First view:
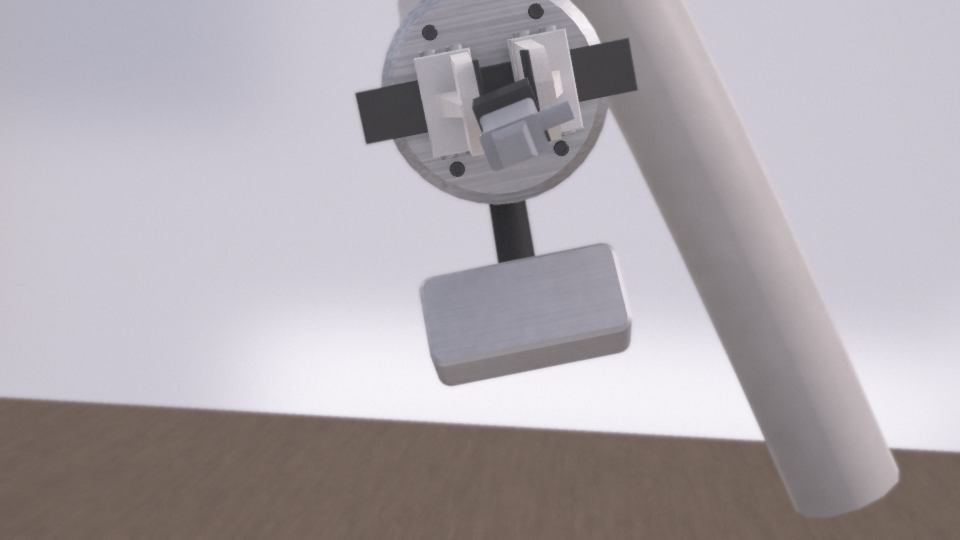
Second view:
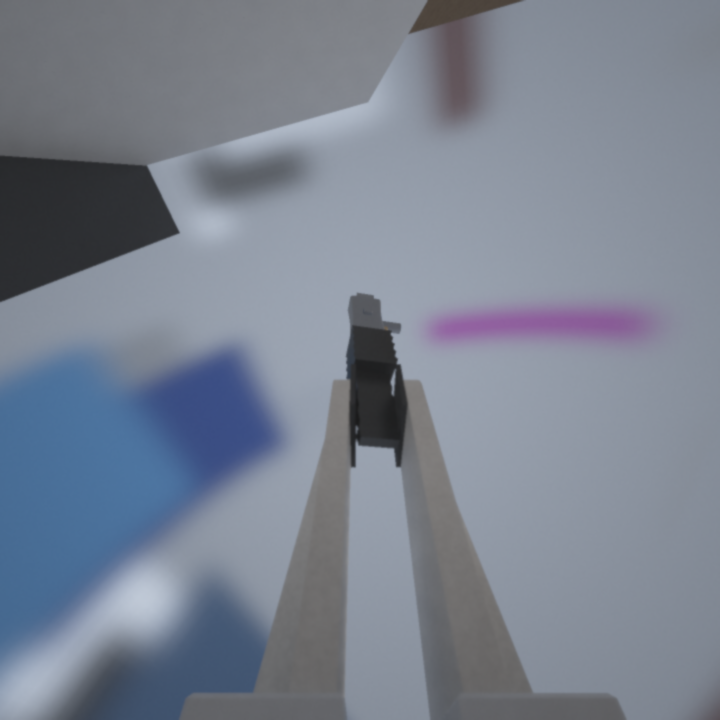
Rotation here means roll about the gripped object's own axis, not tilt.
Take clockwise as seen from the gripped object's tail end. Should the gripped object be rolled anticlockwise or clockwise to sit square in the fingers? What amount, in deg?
10.8 deg anticlockwise
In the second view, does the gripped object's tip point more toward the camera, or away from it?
Away
